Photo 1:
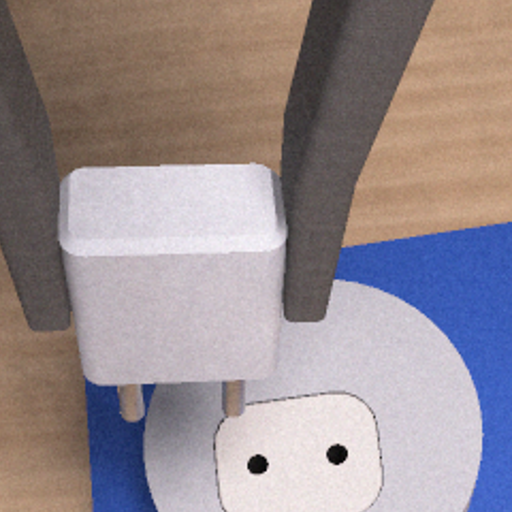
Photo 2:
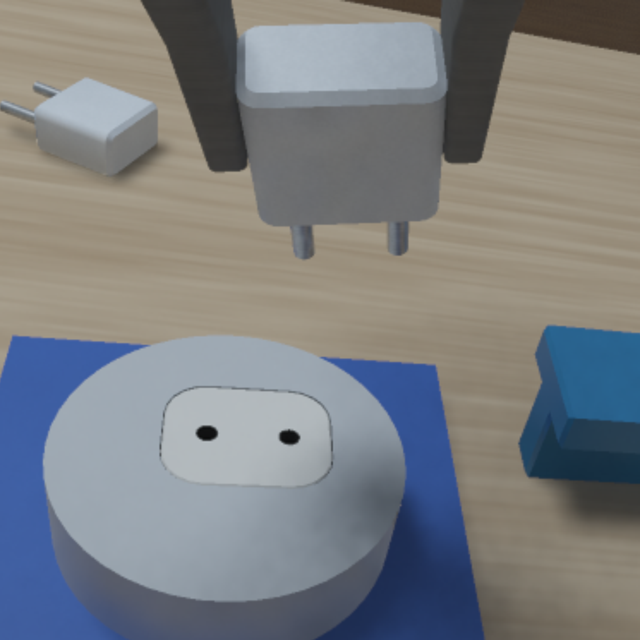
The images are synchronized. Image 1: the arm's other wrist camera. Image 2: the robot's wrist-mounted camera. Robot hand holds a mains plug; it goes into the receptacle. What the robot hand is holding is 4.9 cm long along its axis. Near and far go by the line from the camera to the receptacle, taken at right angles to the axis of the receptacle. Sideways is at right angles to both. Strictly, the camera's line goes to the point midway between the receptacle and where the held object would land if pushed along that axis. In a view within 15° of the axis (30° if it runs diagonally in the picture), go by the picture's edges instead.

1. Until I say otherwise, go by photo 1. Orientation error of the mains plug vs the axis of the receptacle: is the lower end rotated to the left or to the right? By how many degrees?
15° left
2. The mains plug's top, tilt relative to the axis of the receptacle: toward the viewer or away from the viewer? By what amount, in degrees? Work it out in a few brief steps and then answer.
If it were straight, the mains plug would be seen about 24° from end-on
It's seen about 38° from end-on
Its top leans 38 - 24 = 14° away from the viewer, so its lower end points toward the viewer
Answer: 14° away
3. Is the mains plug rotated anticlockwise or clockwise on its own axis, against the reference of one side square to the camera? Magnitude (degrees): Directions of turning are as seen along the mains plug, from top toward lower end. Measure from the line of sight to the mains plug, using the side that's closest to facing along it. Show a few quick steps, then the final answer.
Across its lower end, its midline runs from (121, 414) to (244, 409)
Square to the camera, that would run from (121, 414) to (244, 409)
So it's rolled about 0°
Answer: 0°
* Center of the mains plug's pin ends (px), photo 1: (183, 412)
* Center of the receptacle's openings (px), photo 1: (297, 459)
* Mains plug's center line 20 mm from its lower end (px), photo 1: (179, 339)
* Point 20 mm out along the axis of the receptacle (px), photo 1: (288, 430)
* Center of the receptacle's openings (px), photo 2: (248, 435)
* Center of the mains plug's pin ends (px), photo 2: (351, 250)
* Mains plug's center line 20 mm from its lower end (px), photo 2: (347, 183)
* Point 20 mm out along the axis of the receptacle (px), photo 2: (254, 373)
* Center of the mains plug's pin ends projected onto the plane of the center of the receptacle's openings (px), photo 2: (321, 423)
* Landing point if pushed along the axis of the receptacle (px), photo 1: (227, 489)
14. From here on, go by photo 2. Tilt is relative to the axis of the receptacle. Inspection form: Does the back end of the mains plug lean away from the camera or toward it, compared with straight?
The back end leans 18° toward the camera.
